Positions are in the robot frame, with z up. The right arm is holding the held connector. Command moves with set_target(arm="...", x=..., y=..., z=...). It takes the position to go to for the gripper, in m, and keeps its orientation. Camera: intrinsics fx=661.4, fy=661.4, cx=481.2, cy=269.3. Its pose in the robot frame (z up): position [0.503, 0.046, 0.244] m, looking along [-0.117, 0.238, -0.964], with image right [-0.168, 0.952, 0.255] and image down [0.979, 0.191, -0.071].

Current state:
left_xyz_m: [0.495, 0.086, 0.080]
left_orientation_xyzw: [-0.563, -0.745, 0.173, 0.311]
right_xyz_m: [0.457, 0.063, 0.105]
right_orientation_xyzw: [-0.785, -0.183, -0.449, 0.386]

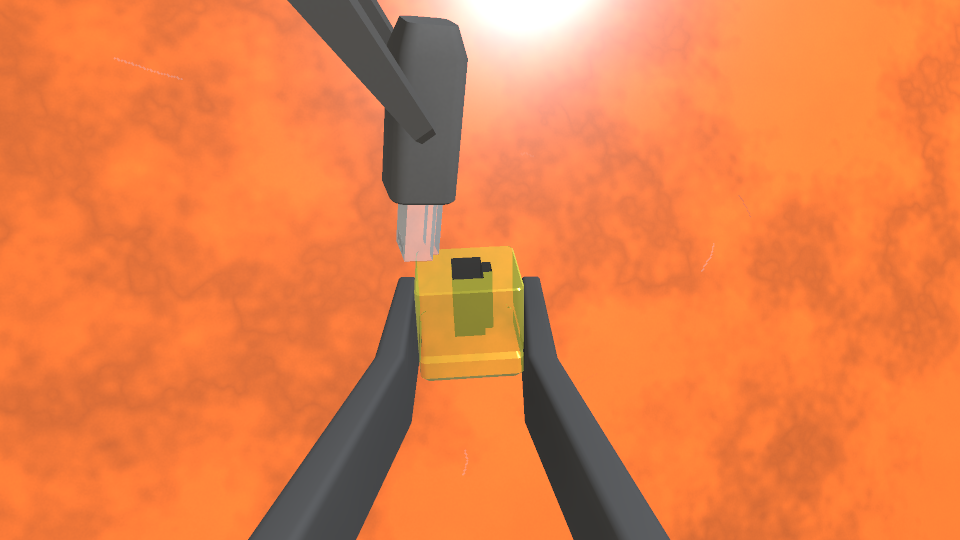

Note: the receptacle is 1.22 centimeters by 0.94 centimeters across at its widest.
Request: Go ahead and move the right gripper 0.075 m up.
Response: set_target(arm="right", x=0.457, y=0.063, z=0.180)
